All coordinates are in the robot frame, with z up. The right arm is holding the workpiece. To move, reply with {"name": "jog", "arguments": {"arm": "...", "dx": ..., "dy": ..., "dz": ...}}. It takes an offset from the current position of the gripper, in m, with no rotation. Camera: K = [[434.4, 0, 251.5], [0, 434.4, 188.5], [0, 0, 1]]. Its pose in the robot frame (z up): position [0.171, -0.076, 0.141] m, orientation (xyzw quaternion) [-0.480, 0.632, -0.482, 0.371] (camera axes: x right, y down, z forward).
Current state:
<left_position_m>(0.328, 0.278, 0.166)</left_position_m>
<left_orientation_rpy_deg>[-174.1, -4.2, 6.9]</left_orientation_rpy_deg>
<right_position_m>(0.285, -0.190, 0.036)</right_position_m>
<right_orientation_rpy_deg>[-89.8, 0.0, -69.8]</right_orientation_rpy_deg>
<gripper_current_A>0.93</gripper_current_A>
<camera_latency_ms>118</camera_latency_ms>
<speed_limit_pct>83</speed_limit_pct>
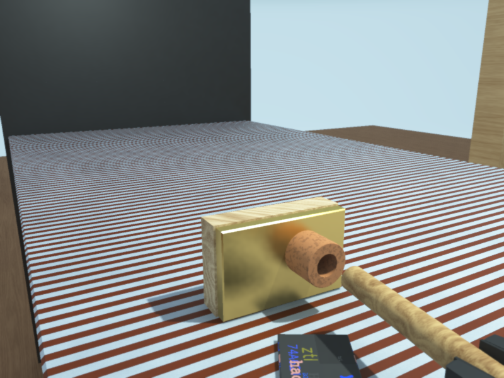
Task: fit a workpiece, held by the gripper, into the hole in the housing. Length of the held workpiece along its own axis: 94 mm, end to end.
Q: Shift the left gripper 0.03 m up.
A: {"name": "jog", "arguments": {"arm": "left", "dx": 0.000, "dy": 0.000, "dz": 0.030}}
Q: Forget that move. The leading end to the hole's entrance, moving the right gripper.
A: {"name": "jog", "arguments": {"arm": "right", "dx": 0.019, "dy": 0.006, "dz": 0.000}}
